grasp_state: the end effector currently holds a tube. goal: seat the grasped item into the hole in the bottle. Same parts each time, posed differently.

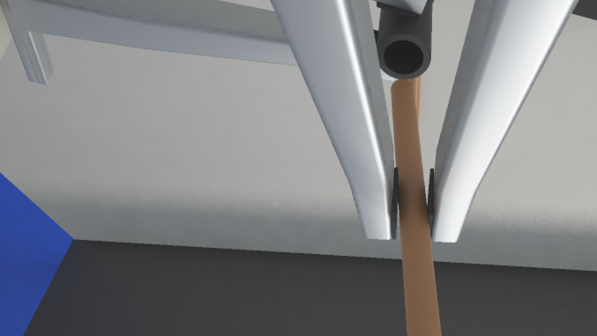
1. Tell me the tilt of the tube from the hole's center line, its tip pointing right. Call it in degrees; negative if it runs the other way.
-5.5
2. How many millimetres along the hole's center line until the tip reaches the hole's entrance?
6.9 mm

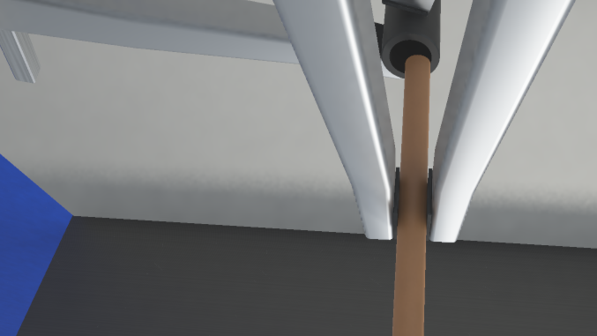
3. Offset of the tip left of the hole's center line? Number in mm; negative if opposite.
-2.4
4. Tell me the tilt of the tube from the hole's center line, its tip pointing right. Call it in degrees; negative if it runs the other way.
-0.3
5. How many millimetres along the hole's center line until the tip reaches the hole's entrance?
0.7 mm

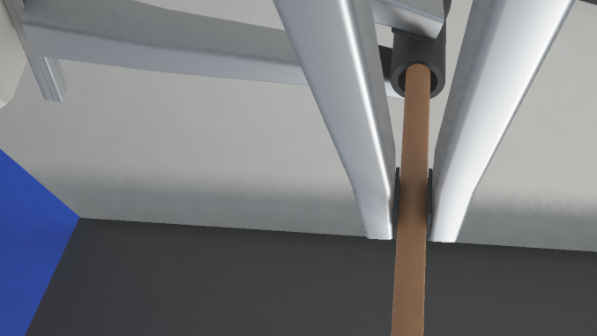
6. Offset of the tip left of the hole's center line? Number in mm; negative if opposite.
0.0
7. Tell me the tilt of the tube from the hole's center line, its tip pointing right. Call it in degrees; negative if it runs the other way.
-0.2
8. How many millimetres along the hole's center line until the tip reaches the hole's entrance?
0.9 mm
